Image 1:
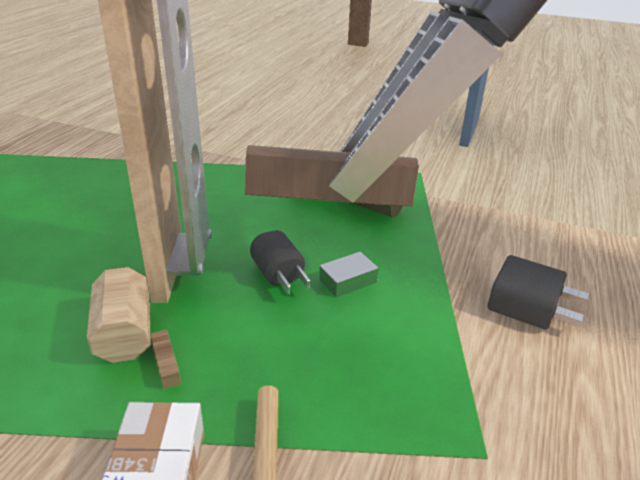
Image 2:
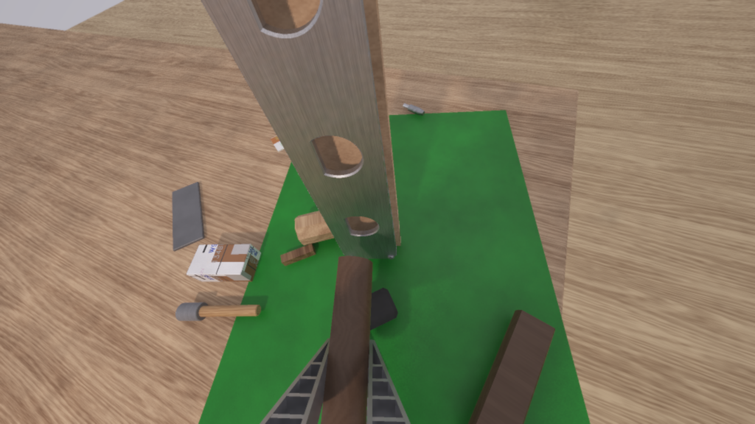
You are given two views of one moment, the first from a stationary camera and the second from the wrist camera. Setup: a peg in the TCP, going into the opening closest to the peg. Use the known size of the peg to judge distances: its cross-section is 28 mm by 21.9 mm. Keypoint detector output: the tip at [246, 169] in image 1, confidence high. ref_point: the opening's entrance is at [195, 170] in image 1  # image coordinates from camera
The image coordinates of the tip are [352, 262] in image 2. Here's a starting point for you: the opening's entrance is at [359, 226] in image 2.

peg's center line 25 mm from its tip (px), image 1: [291, 173]
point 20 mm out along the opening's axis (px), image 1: [231, 171]
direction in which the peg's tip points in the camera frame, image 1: [-1.00, -0.07, -0.06]
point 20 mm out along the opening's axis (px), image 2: [357, 251]
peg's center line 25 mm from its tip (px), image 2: [348, 301]
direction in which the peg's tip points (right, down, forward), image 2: [0.03, -0.87, 0.49]
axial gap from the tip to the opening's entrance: 28.9 mm
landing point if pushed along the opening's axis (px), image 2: [355, 225]
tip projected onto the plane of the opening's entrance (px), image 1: [194, 169]
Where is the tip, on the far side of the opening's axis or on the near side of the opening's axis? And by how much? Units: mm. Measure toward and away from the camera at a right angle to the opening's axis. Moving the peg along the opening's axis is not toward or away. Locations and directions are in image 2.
1.6 mm to the near side
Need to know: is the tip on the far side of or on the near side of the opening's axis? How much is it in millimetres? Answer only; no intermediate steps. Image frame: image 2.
1.6 mm to the near side
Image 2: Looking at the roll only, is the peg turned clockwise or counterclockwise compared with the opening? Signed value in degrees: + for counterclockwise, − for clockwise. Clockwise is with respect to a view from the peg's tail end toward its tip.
-9
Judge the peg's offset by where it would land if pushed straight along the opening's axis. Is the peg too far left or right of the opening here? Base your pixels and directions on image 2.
left
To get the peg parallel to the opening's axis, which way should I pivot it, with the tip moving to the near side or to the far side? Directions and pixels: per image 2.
far side
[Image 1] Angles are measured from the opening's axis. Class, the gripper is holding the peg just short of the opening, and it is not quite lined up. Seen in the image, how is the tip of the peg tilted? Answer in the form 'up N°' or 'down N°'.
up 3°
